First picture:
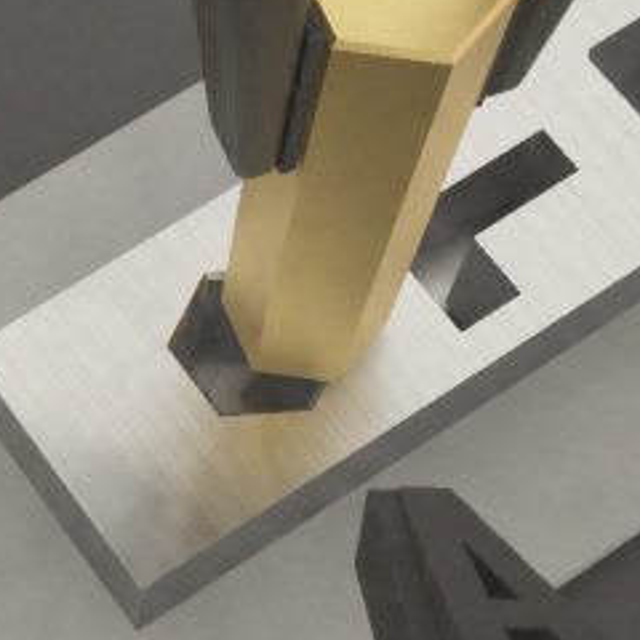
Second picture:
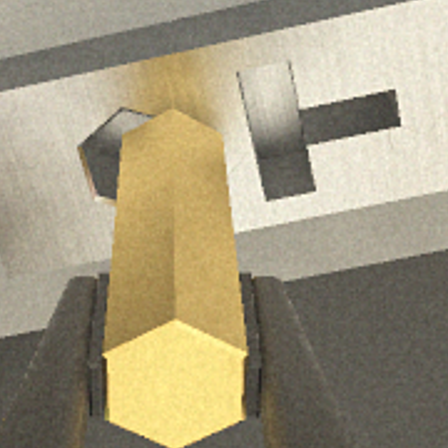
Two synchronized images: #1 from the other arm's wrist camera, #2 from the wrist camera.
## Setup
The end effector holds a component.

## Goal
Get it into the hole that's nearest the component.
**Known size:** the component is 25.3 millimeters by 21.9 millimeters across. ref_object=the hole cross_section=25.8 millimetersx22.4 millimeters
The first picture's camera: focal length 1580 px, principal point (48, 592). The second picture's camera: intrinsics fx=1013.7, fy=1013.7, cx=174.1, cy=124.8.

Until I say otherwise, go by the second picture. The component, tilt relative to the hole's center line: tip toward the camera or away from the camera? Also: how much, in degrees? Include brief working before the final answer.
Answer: Tip at (172, 158)
50 mm back along its center line: (174, 285)
If it were straight, that would be at (172, 285)
The difference has a component of 0.1 px away from the camera
At about 4.71 px/mm, that's 0.1 / 4.71 = 0.0 mm
Its back end leans asin(0.0 / 50) = 0° that way
Answer: 0°

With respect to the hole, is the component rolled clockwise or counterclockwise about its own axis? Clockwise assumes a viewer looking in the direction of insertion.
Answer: Clockwise

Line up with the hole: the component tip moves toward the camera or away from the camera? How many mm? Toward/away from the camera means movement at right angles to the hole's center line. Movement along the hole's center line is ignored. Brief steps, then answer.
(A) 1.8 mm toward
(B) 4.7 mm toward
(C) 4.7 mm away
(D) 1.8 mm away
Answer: The second picture: tip at (172, 158), hole at (137, 163)
The first picture: tip at (302, 313), hole at (258, 340)
Let g be the gap along the axis, d the offset away from the second picture's camera, and s the offset to the right in the second picture
s ≈ 7.8 mm
In the second picture it looks -1.6 mm out along the axis: 0.46 g + 0.89 d - 0.03 s = -1.6
In the first picture it looks 5.2 mm out along the axis: 0.46 g - 0.76 d + 0.47 s = 5.2
Solving: g = 0.4 mm, d = -1.8 mm
Answer: D

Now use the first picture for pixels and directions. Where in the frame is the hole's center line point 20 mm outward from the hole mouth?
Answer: (272, 275)

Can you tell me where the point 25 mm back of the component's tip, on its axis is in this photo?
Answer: (327, 228)

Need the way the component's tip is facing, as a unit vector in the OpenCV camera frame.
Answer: [0.02, 0.30, 0.95]

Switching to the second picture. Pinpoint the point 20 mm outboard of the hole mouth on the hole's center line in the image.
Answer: (134, 207)

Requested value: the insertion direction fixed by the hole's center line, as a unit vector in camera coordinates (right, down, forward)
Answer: [0.00, -0.42, 0.91]

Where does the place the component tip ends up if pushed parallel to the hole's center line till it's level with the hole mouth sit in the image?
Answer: (172, 157)

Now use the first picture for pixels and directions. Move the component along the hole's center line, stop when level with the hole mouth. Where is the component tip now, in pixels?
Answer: (302, 315)
